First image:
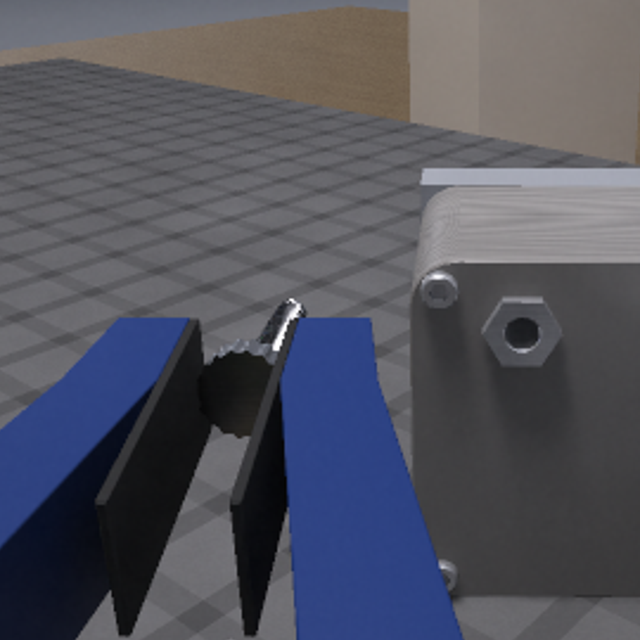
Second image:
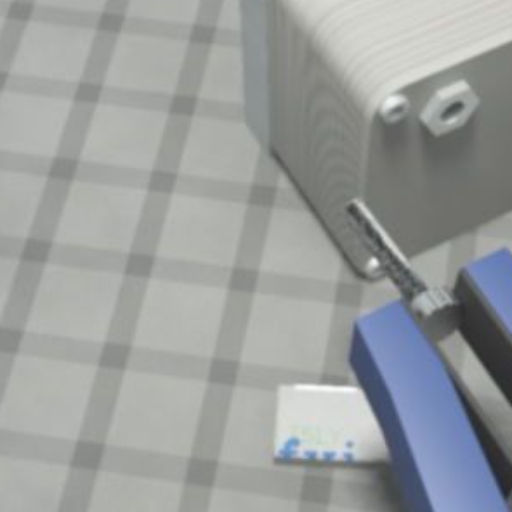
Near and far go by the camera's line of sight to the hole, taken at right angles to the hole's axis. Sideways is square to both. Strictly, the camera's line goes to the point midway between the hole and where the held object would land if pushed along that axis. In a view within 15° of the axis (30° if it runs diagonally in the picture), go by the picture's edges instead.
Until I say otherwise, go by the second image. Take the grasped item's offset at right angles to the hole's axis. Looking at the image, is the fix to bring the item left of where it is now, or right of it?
The fix is to bring it right.
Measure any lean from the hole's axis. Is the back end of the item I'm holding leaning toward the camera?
Yes.
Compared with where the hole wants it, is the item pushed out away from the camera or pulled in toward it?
Pulled in
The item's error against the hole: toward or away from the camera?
Toward
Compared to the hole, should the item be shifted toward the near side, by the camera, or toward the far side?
Toward the far side, 27.1 mm.
